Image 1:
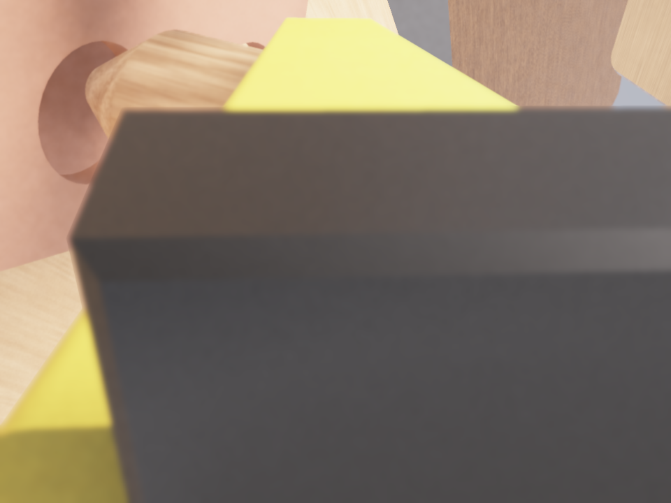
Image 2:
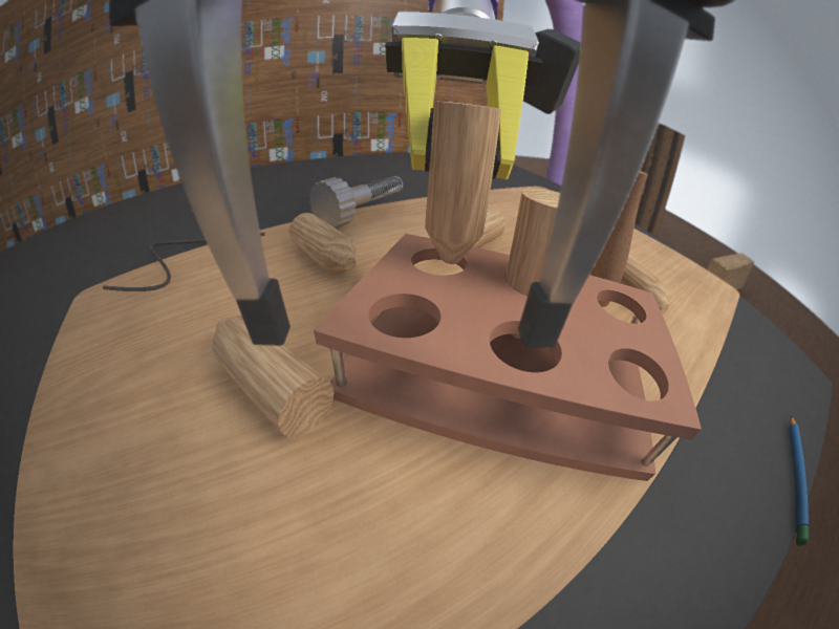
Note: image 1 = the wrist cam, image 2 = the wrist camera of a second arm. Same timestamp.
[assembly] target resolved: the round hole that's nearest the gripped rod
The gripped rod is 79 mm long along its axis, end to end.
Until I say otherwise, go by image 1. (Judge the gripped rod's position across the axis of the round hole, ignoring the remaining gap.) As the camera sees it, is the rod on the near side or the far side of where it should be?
the near side
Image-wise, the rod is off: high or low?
High
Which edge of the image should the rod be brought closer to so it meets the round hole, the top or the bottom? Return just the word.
bottom
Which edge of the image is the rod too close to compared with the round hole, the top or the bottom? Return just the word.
top
